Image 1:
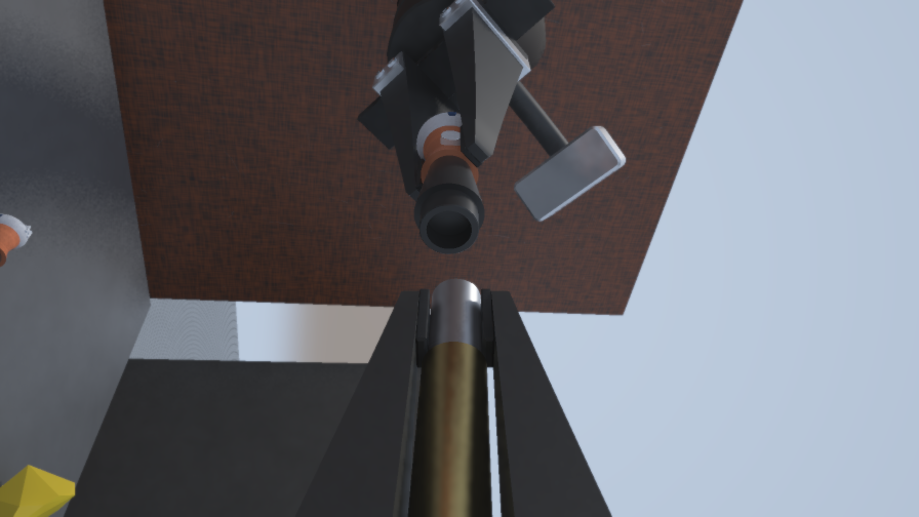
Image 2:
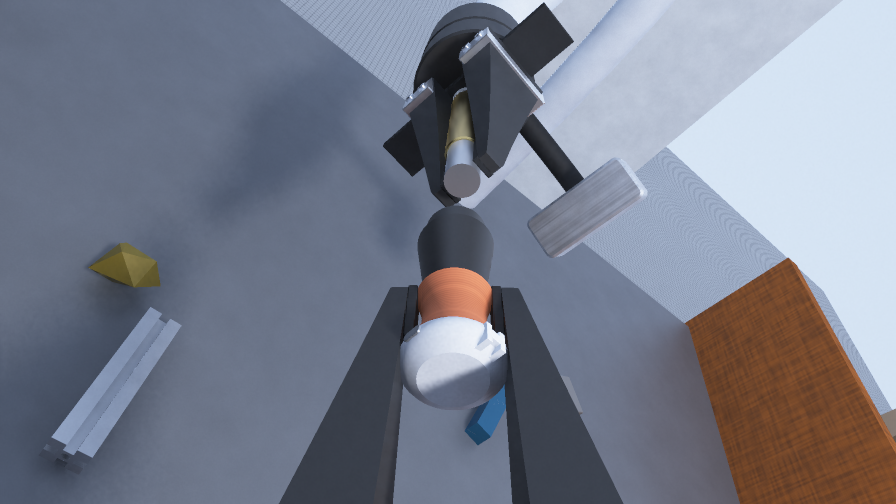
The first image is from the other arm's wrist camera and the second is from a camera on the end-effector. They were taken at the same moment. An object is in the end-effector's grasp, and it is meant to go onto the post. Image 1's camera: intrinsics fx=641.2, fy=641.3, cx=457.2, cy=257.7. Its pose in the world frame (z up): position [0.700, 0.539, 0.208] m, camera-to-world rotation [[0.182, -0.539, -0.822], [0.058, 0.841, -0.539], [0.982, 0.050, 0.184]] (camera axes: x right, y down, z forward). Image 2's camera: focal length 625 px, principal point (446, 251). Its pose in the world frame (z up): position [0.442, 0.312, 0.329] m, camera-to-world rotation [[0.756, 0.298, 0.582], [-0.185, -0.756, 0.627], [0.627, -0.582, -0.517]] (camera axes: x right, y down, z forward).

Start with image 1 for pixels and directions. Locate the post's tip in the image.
(456, 298)
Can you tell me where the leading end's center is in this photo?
(449, 230)
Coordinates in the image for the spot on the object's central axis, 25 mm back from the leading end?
(449, 188)
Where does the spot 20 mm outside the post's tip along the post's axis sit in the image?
(457, 256)
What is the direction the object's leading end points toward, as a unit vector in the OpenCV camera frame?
[0.00, 0.58, -0.81]
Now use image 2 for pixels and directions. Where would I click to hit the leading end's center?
(455, 231)
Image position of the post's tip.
(462, 181)
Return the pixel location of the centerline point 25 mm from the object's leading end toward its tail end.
(455, 280)
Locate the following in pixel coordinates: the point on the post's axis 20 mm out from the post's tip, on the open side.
(460, 205)
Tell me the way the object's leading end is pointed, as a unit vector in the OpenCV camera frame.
[0.02, -0.53, 0.85]
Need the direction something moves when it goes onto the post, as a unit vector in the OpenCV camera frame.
[0.05, -0.48, 0.88]
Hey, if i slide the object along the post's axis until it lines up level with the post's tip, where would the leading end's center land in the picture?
(459, 189)
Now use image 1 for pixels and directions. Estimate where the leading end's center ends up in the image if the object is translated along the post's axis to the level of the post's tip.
(445, 293)
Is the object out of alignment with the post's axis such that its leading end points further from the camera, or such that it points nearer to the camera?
further
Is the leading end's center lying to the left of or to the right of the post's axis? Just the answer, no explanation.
left
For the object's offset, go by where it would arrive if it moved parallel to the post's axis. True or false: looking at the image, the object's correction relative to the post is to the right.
True
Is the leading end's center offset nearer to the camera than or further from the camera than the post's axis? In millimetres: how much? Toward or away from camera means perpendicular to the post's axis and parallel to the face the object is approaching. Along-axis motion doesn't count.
2 mm nearer
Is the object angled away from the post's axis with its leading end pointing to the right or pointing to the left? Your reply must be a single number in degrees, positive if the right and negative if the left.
1
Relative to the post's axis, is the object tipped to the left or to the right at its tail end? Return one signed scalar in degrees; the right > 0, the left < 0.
-1
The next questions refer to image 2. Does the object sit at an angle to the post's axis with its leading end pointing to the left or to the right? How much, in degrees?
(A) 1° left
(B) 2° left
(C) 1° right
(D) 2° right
B
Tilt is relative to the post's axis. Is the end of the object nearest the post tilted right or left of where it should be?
left
